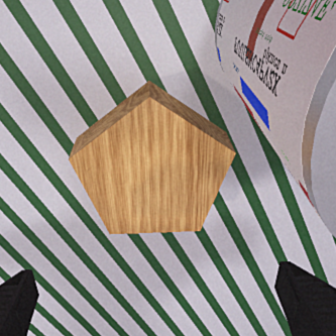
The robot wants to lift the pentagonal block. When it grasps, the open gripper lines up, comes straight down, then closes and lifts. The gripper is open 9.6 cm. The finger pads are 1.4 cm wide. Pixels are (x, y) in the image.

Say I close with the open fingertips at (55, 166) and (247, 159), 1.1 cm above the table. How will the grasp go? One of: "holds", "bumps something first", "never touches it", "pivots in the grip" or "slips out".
holds
